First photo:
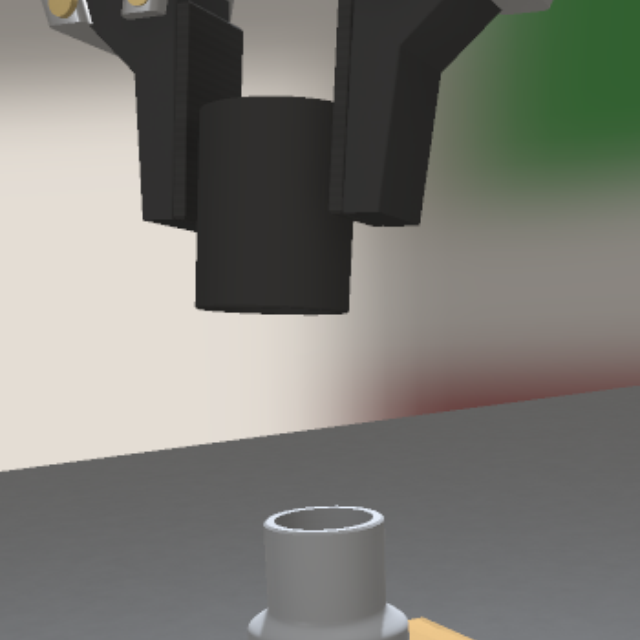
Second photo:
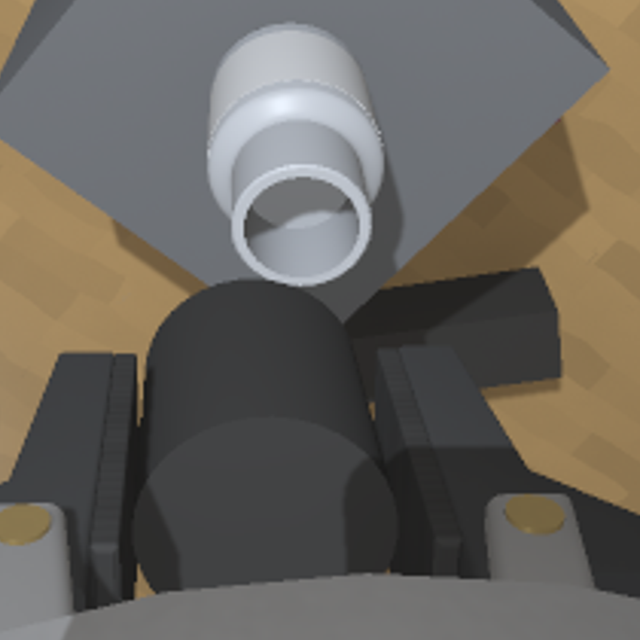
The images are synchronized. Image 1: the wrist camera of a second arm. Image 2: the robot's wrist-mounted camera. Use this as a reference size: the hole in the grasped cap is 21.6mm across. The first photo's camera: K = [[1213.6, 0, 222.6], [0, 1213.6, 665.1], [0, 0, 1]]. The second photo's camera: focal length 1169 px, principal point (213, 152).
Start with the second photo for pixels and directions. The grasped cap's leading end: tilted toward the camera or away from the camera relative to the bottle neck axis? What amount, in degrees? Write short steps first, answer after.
Leading end at (250, 374)
30 mm back along its center line: (264, 530)
If it were straight, that would be at (253, 562)
The difference has a component of 29.6 px toward the camera
At about 7.74 px/mm, that's 29.6 / 7.74 = 3.8 mm
Its rear end leans asin(3.8 / 30) = 7° that way, so its leading end points away from the camera
Answer: away, 7°
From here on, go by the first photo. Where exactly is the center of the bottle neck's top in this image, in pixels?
(323, 518)
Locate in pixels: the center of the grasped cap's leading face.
(271, 311)
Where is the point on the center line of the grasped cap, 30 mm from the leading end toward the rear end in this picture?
(278, 116)
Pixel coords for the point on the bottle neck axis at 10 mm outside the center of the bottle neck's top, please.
(321, 460)
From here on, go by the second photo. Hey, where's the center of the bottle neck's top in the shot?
(301, 228)
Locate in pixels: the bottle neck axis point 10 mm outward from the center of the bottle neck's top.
(305, 264)
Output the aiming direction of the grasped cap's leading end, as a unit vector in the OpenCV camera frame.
[-0.02, -0.32, 0.95]
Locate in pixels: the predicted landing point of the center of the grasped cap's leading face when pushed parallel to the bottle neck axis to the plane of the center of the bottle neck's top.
(248, 229)
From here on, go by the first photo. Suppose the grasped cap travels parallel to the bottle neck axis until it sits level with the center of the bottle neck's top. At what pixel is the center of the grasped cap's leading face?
(282, 516)
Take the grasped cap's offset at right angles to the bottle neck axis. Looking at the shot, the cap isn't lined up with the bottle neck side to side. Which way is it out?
Left
